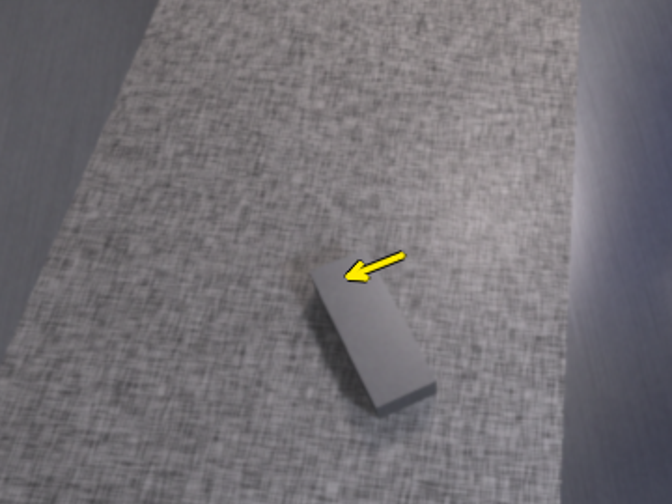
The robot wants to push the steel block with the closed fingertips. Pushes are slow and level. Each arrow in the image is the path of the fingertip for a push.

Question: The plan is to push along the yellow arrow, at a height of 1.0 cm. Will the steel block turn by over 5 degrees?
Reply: Yes
